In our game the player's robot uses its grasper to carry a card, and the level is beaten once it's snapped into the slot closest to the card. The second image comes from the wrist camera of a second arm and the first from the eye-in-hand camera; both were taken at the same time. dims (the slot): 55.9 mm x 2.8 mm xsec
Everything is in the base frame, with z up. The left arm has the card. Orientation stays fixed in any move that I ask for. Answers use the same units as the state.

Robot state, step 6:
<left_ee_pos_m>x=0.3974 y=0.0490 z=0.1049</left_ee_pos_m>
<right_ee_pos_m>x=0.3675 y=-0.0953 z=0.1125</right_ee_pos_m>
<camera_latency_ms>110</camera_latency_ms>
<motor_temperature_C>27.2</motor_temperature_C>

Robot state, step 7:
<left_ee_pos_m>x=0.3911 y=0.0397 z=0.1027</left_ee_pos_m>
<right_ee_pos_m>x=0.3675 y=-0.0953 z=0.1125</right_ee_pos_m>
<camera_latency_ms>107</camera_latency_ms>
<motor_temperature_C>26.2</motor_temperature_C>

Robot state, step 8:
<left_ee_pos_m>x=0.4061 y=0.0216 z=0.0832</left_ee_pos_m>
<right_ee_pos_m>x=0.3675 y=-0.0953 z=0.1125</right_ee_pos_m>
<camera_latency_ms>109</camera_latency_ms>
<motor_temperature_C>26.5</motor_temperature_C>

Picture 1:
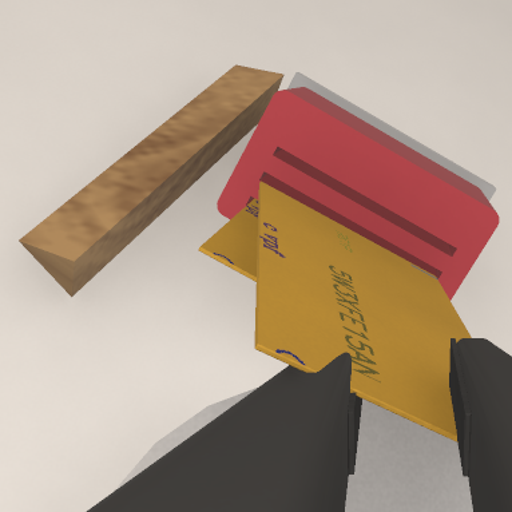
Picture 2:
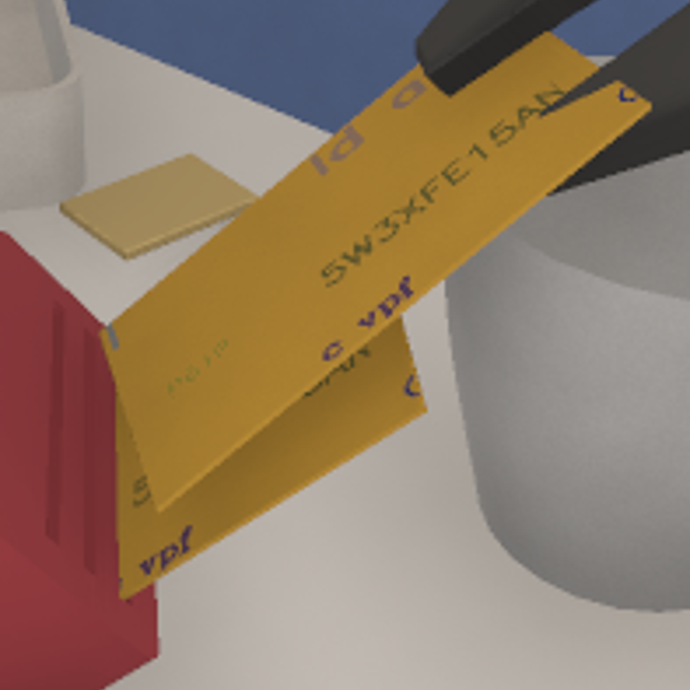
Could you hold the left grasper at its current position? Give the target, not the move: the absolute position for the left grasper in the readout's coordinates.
x=0.4061 y=0.0216 z=0.0832
